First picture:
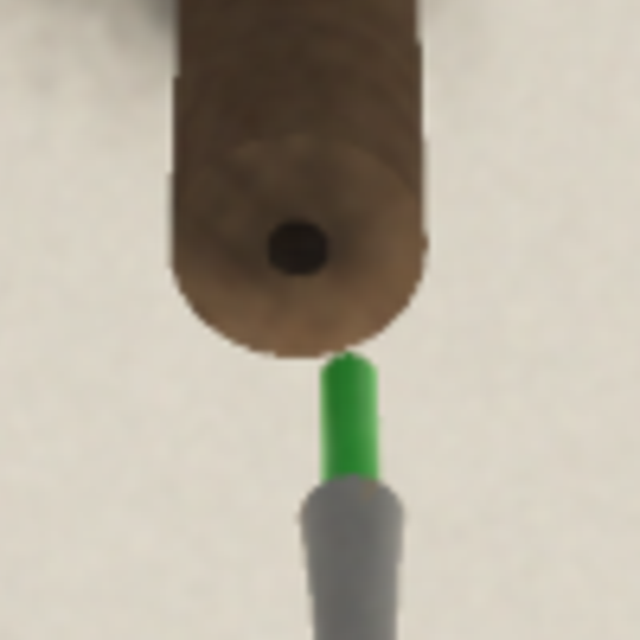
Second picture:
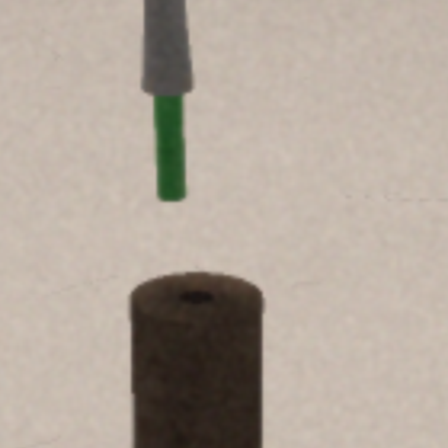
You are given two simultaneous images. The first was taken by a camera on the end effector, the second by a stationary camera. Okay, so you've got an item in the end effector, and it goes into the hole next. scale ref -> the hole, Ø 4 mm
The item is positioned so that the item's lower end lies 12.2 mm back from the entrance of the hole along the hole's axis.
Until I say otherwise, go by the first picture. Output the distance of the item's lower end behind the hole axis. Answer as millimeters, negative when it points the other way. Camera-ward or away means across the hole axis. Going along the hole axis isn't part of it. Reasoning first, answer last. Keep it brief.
The first picture: leading end at [348, 376], hole at [298, 250]
The second picture: leading end at [172, 196], hole at [196, 296]
Let g be the gap along the axis, d the offset away from the first picture's camera, and s the offset to the right in the first picture
s ≈ 3.0 mm
In the first picture it looks 7.1 mm out along the axis: 0.59 g + 0.81 d - 0.01 s = 7.1
In the second picture it looks 11.8 mm out along the axis: 0.93 g + 0.34 d + 0.15 s = 11.8
Solving: g = 12.2 mm, d = -0.1 mm
So: -0.1

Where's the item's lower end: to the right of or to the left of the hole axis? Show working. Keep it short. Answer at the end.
Leading end at [348, 376], hole at [298, 250]
Gap along the axis ≈ 12.2 mm
Pushed straight in, it lands at [346, 248]
Its miss has a component of 48.9 px to the right
Scale that way ≈ 16.12 px/mm
Offset = 48.9 / 16.12 = 3.0 mm
So: right

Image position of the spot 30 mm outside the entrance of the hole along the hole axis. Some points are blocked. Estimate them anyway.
[297, 581]

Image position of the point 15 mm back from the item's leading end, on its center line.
[352, 537]

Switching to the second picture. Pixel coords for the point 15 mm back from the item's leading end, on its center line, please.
[167, 74]

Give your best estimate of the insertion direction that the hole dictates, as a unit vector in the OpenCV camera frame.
[-0.01, 0.89, 0.46]

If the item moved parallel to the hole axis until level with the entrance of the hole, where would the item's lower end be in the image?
[173, 293]

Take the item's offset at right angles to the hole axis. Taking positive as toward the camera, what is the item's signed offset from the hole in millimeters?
-1.2 mm
